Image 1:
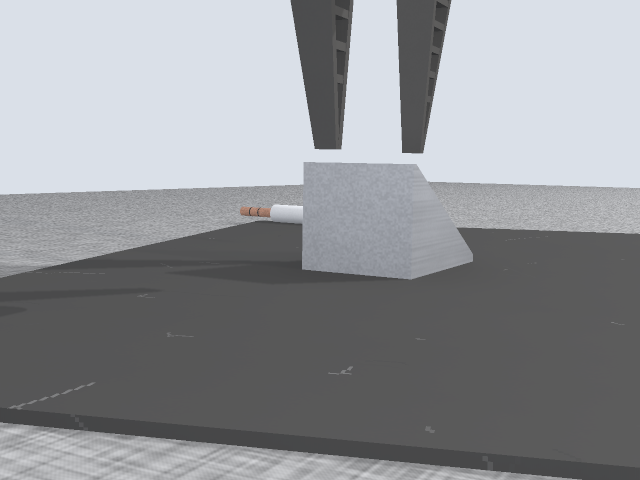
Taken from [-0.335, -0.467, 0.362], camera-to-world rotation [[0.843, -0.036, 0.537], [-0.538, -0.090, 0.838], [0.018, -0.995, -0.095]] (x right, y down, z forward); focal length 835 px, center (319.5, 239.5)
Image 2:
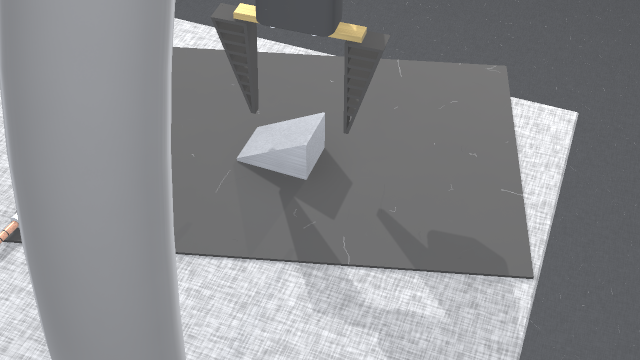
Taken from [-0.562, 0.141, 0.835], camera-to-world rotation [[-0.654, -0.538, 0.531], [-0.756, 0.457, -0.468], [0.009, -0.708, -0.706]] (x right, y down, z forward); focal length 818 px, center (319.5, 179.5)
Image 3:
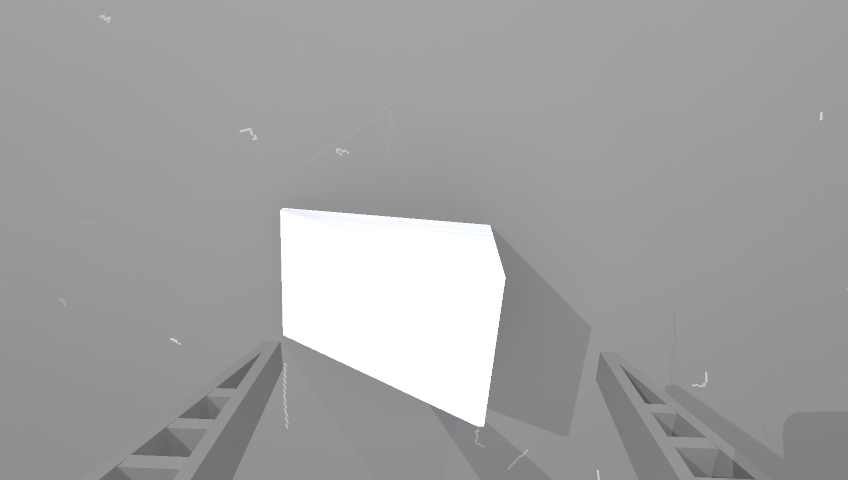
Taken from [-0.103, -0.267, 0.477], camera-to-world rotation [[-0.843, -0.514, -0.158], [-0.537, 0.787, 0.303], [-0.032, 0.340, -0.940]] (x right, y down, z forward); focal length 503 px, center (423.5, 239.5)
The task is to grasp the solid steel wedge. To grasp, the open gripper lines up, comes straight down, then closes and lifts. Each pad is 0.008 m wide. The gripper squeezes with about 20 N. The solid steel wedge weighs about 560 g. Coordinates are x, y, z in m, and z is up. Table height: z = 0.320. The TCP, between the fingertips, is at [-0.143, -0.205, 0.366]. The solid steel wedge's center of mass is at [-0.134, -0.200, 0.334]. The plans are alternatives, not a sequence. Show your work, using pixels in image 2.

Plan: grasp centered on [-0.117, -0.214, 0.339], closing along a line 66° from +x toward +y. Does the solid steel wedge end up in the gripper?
Open fingertips: [247, 133] and [332, 117]
Their height above the table: 0.019 m
Way in: clear.
The fingers overlap it by 0.010 m from their tips.
They meet a corner or a slope.
That's too steep for friction to hold.
Answer: No

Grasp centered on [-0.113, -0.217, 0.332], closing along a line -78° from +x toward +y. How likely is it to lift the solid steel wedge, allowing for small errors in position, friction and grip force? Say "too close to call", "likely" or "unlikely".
Open fingertips: [262, 151] and [316, 105]
Their height above the table: 0.012 m
Way in: a finger hits the solid steel wedge at [265, 147].
Answer: unlikely

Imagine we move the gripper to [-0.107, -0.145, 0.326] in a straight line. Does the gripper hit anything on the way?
Path of the gripper's tip: [300, 120] to [223, 163]
Height above the table: 0.046 m to 0.006 m
After 0.034 m, a finger hits the solid steel wedge at [312, 134].
Answer: Yes

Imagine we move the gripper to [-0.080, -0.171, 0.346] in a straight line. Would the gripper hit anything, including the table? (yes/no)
Path of the gripper's tip: [300, 120] to [228, 119]
Height above the table: 0.046 m to 0.026 m
After 0.027 m, a finger hits the solid steel wedge at [318, 124].
Answer: yes

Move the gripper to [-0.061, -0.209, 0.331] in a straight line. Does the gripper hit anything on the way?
Path of the gripper's tip: [300, 120] to [249, 104]
Height above the table: 0.046 m to 0.011 m
After 0.033 m, a finger hits the solid steel wedge at [324, 113].
Answer: Yes
